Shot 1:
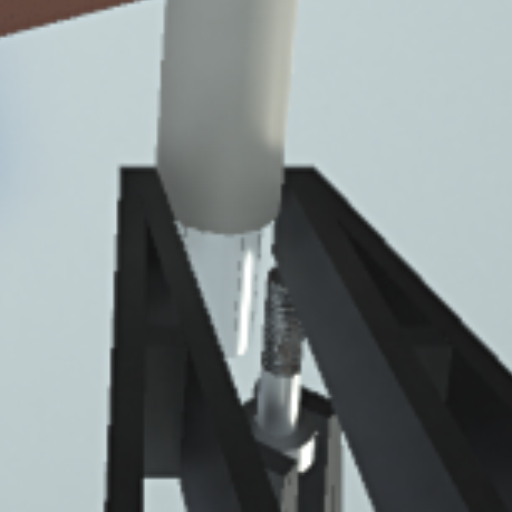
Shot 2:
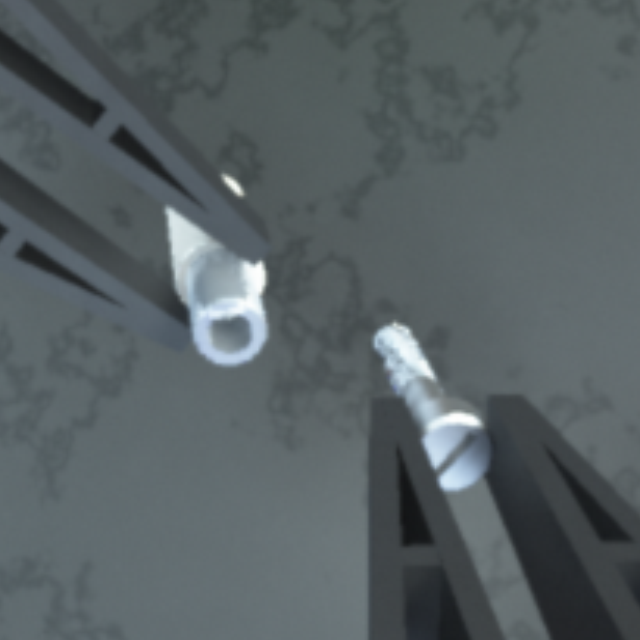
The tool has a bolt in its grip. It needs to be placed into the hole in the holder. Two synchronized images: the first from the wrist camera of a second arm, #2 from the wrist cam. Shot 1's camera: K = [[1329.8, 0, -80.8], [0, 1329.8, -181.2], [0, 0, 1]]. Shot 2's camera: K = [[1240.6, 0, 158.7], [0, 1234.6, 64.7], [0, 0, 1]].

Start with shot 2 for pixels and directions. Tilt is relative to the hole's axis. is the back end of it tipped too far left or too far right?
right
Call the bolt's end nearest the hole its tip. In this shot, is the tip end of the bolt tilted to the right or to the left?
It's tilted to the left.
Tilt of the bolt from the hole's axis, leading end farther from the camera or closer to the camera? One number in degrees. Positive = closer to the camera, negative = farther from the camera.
+1
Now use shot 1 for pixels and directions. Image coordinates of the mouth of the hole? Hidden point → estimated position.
[206, 331]
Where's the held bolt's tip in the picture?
[288, 276]
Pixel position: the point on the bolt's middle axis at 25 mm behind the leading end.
[274, 441]
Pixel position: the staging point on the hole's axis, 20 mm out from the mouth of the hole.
[194, 481]
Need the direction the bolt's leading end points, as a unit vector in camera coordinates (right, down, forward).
[-0.02, -0.95, -0.32]
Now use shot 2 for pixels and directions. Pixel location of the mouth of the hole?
[230, 333]
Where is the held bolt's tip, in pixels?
[392, 341]
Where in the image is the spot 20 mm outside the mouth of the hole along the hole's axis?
[246, 413]
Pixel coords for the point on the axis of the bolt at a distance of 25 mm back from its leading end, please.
[450, 449]
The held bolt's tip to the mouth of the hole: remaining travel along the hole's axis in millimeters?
4.5 mm
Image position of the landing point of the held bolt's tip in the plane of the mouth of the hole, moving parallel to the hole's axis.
[385, 325]
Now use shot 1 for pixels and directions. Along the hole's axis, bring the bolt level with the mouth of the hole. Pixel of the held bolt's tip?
[291, 244]
